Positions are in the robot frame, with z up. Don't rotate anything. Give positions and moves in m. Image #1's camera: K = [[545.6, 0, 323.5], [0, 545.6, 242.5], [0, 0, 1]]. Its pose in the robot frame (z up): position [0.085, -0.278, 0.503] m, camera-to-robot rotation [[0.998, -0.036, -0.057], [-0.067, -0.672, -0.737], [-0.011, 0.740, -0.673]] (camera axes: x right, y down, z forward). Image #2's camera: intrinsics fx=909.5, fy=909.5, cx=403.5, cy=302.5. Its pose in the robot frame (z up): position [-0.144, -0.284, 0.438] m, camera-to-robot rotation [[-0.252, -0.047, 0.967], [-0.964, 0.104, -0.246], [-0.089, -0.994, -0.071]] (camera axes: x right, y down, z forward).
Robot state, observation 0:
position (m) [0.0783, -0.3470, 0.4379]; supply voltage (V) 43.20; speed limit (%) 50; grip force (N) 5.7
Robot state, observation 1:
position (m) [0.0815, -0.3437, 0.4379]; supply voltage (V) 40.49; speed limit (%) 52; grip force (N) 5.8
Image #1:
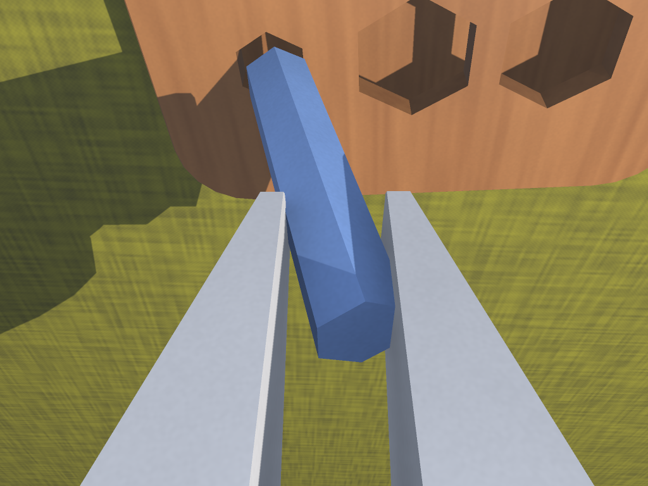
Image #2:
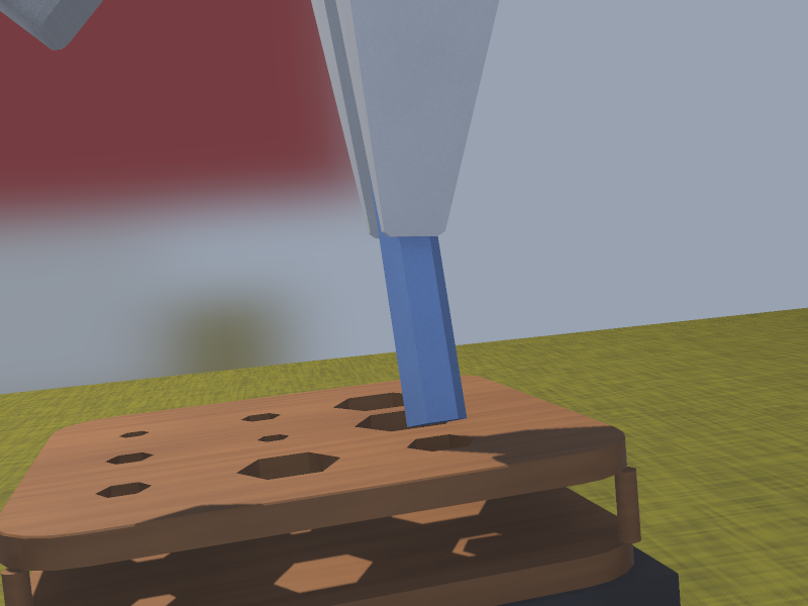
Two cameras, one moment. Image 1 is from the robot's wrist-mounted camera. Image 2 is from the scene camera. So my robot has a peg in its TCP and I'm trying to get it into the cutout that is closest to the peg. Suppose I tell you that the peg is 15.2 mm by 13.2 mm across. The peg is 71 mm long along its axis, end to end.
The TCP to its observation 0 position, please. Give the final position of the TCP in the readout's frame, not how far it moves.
[0.0783, -0.3470, 0.4379]
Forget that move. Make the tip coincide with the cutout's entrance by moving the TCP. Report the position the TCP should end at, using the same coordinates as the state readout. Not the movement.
[0.0799, -0.3437, 0.4332]
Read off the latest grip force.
5.8 N
